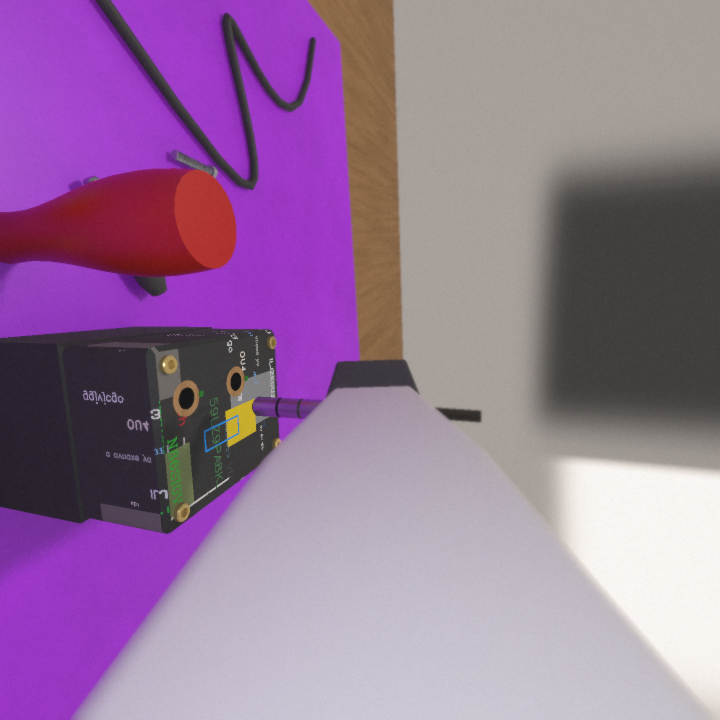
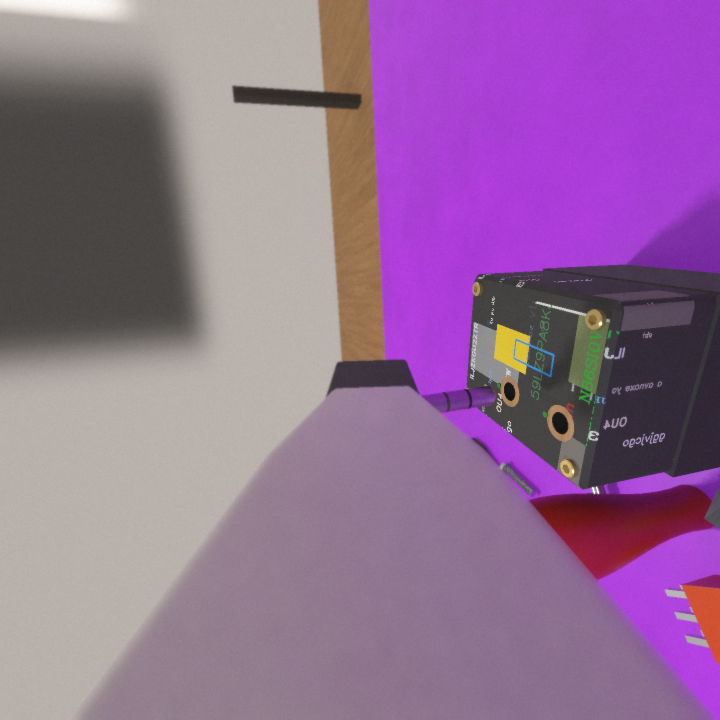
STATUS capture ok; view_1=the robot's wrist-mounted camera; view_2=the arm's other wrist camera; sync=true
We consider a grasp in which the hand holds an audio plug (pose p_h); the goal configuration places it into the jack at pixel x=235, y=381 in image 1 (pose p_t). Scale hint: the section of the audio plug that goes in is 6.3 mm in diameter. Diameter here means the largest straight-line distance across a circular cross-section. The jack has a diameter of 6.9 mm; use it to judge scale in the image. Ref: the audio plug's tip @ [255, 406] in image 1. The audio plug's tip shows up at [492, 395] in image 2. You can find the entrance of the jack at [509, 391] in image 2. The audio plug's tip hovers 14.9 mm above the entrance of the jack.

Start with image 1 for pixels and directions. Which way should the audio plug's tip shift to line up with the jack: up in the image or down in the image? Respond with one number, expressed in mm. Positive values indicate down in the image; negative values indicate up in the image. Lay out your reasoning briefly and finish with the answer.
Leading end at [255, 406], jack at [235, 381]
Gap along the axis ≈ 14.9 mm
Pushed straight in, it lands at [217, 403]
Its miss has a component of 22.6 px down in the image
Scale that way ≈ 2.83 px/mm
Offset = 22.6 / 2.83 = 8.0 mm
So: -8.0

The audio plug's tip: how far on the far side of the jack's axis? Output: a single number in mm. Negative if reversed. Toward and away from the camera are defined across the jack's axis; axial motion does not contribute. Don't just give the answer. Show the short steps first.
Image 1: leading end at [255, 406], jack at [235, 381]
Image 2: leading end at [492, 395], jack at [509, 391]
Let g be the gap along the axis, d the offset away from image 1's camera, and s the offset downward in image 1
s ≈ 8.0 mm
In image 1 it looks 6.8 mm out along the axis: 0.82 g + 0.57 d - 0.02 s = 6.8
In image 2 it looks 0.4 mm across the axis (down is positive): -0.67 d - 0.74 s = 0.4
Solving: g = 15.0 mm, d = -9.4 mm
So: -9.4

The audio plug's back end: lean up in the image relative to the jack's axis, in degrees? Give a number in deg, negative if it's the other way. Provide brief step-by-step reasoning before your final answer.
Leading end at [255, 406]
20 mm back along its center line: [310, 409]
If it were straight, that would be at [311, 410]
The difference has a component of 0.9 px up in the image
At about 3.19 px/mm, that's 0.9 / 3.19 = 0.3 mm
Its back end leans asin(0.3 / 20) = 1° that way, so its leading end points down in the image
So: 1
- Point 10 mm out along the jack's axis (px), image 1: [259, 382]
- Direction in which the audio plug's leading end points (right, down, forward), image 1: [-0.95, -0.02, 0.30]
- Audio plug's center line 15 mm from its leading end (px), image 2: [449, 401]
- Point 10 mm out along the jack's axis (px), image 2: [485, 394]
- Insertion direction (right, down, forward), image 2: [0.97, -0.10, 0.24]
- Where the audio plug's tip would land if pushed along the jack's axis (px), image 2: [531, 389]
